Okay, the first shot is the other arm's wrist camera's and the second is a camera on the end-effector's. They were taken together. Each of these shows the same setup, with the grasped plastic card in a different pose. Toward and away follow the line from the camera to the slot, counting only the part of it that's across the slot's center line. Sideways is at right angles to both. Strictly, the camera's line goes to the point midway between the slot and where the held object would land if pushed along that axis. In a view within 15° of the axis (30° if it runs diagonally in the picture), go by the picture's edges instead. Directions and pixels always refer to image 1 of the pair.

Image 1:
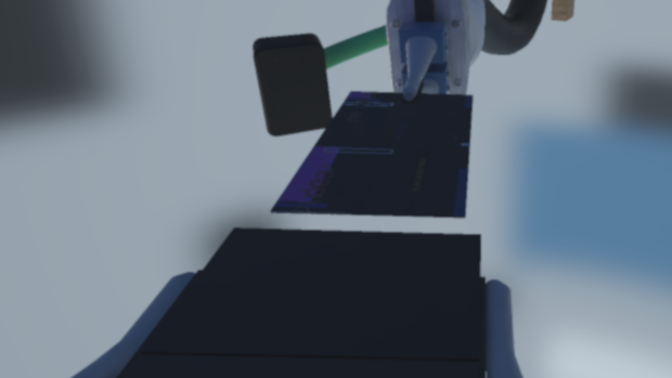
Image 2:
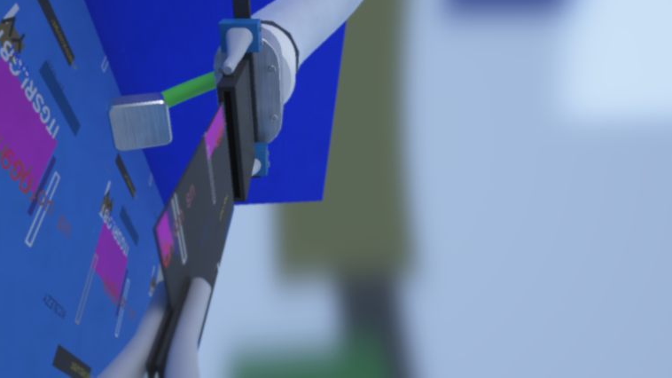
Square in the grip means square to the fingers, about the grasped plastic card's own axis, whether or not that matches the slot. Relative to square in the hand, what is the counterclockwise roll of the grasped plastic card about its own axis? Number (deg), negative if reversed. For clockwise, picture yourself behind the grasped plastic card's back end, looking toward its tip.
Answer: 2.3

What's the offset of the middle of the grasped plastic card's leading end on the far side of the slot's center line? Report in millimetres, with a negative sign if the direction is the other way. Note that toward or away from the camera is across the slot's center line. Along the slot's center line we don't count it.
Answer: 0.2

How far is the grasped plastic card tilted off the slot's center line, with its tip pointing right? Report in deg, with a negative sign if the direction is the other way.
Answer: 0.1
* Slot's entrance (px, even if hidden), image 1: (359, 243)

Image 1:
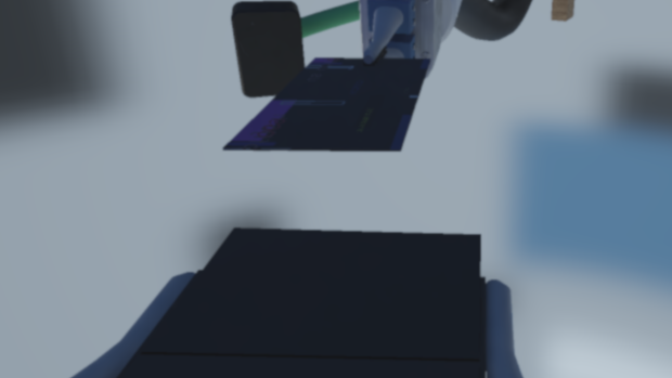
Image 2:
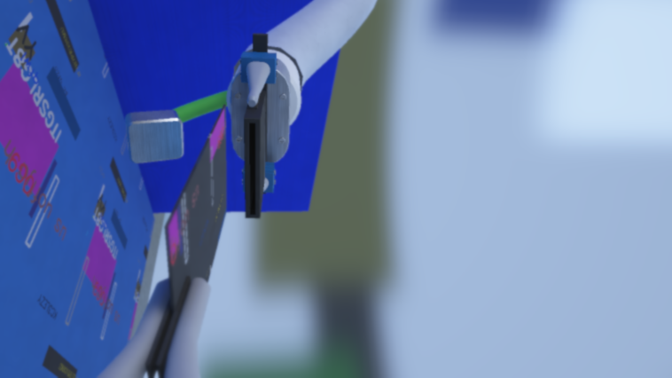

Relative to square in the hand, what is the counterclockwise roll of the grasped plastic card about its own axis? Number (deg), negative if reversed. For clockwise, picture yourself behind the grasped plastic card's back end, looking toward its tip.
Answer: -2.6

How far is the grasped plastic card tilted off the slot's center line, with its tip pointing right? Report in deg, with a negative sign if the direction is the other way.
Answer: 0.0
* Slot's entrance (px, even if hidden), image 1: (359, 243)

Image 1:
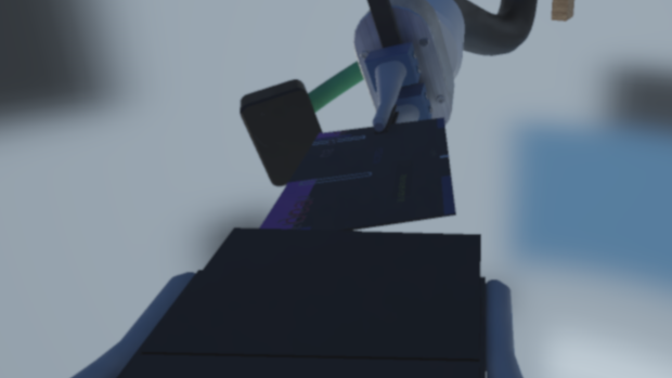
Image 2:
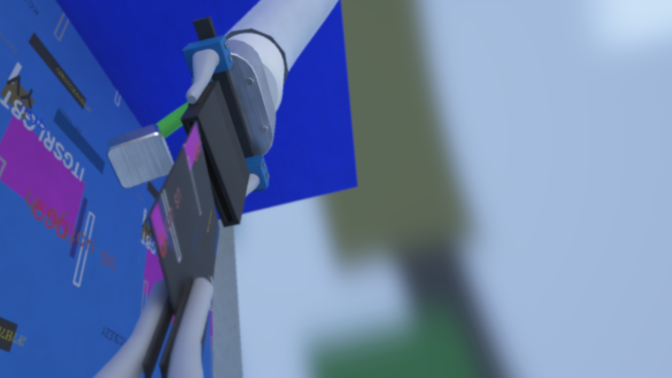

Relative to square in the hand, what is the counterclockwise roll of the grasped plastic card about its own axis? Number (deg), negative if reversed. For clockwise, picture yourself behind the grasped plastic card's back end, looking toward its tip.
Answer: 8.2

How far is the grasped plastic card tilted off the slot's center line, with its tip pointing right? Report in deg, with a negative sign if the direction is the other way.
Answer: 3.5
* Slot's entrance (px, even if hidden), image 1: (359, 243)

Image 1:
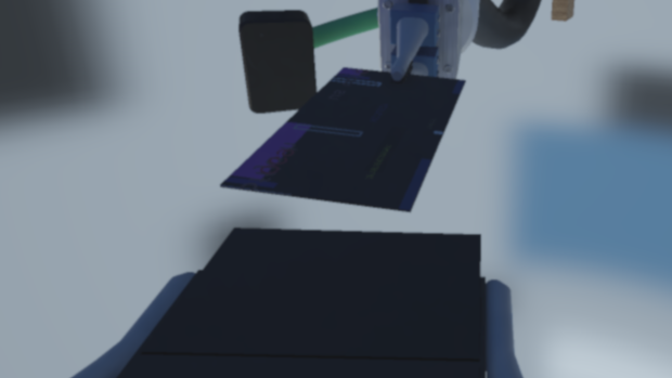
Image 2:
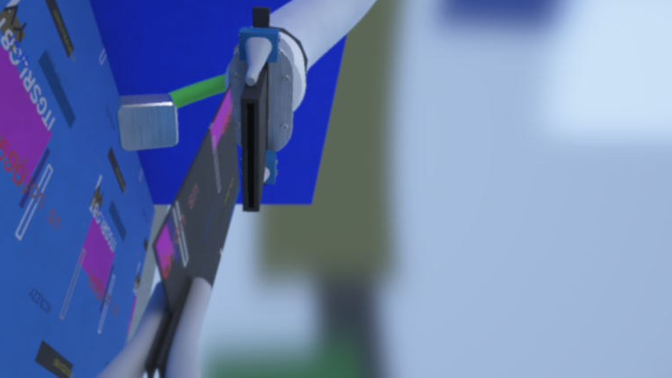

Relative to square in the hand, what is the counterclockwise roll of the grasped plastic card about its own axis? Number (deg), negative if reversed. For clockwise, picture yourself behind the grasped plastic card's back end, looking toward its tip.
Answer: 0.2

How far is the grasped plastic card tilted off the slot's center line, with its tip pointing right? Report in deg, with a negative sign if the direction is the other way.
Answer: -5.7
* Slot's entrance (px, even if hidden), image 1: (359, 243)

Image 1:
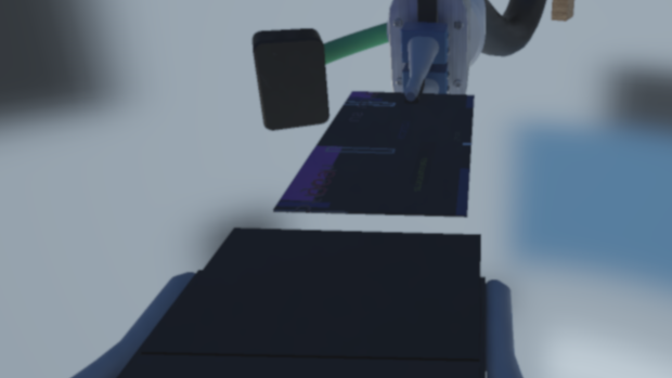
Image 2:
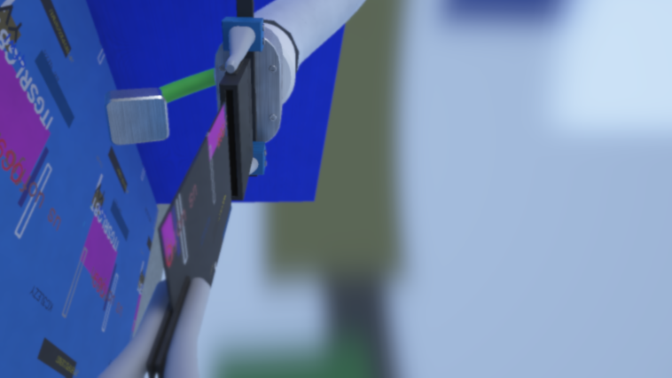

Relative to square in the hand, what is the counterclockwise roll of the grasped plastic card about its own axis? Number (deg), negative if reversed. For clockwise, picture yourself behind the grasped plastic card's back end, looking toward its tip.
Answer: 0.0

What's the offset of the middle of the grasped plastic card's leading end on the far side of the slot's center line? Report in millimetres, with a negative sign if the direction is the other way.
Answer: 0.0

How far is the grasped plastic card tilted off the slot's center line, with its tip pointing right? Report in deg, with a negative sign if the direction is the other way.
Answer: 0.0
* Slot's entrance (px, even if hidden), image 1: (359, 243)

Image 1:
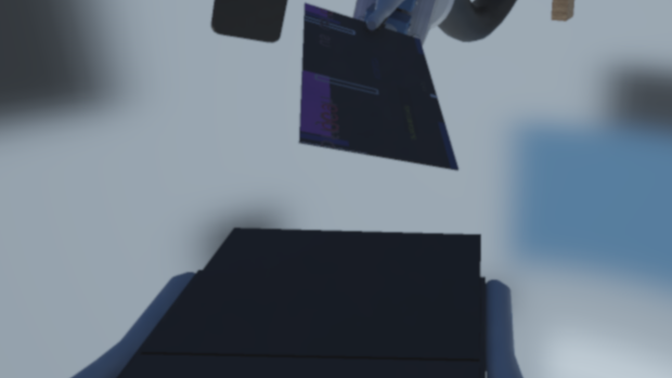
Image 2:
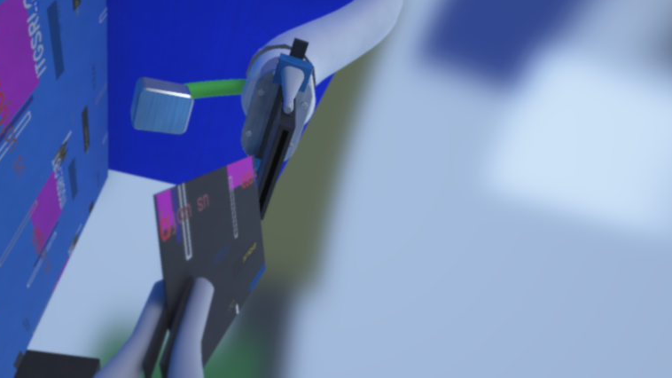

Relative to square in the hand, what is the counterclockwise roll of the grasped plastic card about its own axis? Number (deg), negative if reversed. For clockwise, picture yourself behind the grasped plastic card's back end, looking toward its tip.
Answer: 6.4

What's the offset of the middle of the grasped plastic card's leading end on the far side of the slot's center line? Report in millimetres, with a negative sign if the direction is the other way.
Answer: -3.1

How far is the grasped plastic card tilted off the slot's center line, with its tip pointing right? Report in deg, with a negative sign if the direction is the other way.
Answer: 20.3
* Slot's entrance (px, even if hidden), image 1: (359, 243)
